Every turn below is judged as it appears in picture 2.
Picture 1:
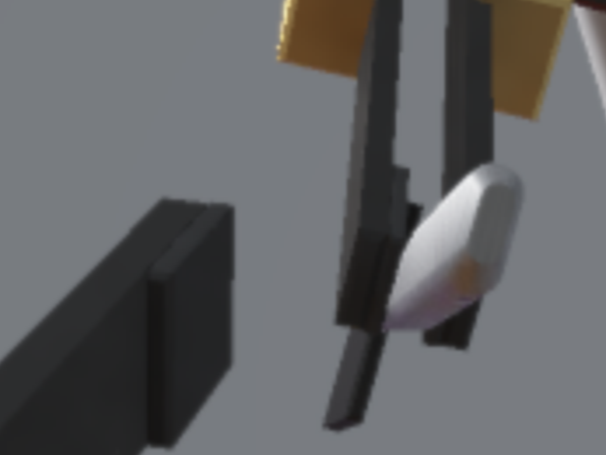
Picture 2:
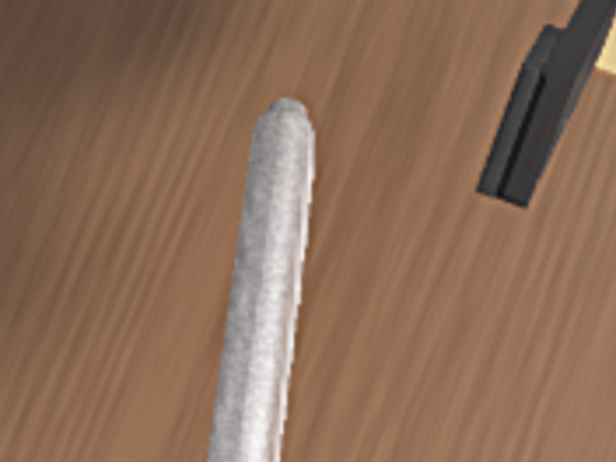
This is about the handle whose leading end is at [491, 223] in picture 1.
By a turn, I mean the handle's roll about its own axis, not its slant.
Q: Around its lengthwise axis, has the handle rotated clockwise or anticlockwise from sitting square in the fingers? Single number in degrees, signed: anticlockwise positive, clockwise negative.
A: +5
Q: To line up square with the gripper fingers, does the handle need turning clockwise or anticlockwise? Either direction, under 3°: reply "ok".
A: clockwise
